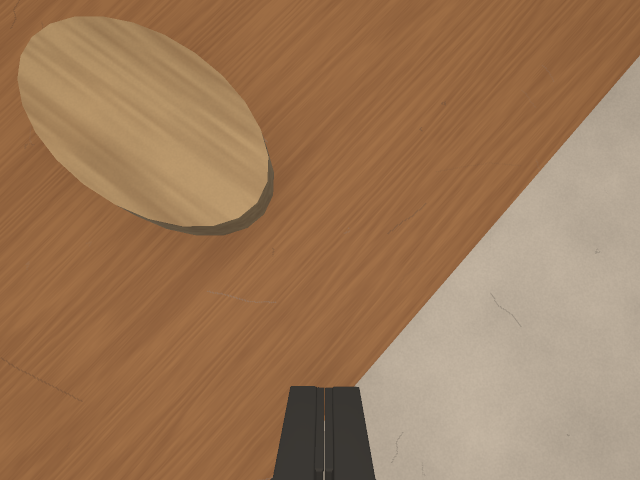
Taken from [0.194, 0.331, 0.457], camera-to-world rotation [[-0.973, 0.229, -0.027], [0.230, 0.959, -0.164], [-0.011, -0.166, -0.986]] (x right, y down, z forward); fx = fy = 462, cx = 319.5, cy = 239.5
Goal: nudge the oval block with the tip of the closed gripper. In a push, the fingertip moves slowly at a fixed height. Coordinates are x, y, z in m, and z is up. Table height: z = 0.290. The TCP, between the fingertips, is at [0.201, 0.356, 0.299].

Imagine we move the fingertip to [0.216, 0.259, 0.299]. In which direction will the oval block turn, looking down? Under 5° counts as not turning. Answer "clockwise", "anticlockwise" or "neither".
anticlockwise

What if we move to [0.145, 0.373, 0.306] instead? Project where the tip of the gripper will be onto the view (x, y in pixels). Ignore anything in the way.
[512, 415]
